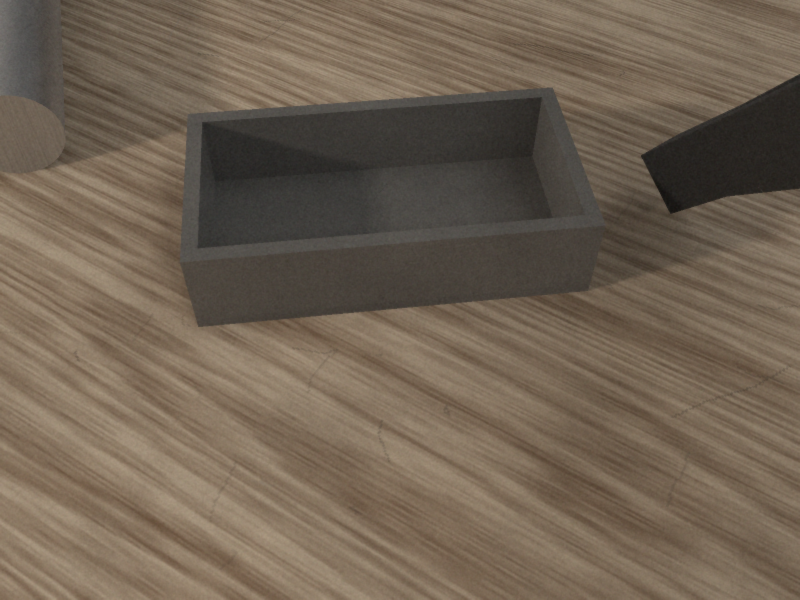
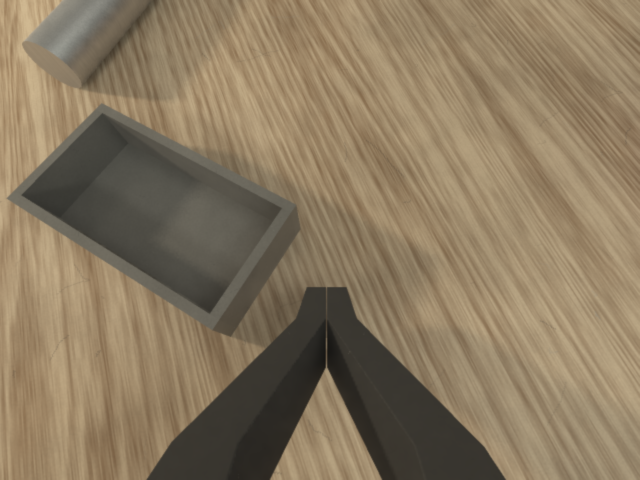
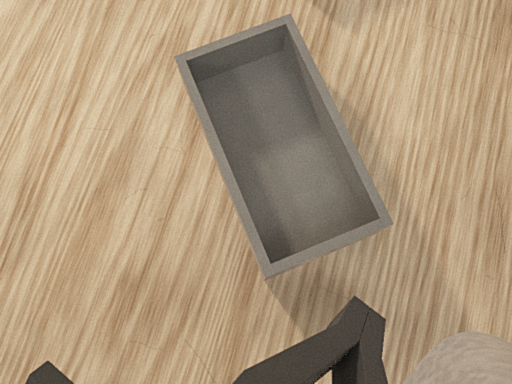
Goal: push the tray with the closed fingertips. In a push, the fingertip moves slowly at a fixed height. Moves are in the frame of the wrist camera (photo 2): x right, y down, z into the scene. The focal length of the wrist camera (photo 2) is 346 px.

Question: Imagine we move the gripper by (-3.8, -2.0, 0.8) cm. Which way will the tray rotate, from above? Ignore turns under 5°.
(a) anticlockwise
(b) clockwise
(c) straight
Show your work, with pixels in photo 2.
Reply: The push goes from (326, 308) to (230, 254).
In photo 2, it goes mostly left.
The center of mass is at (166, 218). Projected to the push's height, it's at (162, 213).
The push's line passes through the center of mass.
Pushing left, through the center of mass, slides it with almost no turn.
Answer: c

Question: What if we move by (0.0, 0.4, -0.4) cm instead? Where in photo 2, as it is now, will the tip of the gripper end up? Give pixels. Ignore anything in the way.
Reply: (326, 321)

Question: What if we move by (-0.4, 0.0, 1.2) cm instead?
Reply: (317, 303)
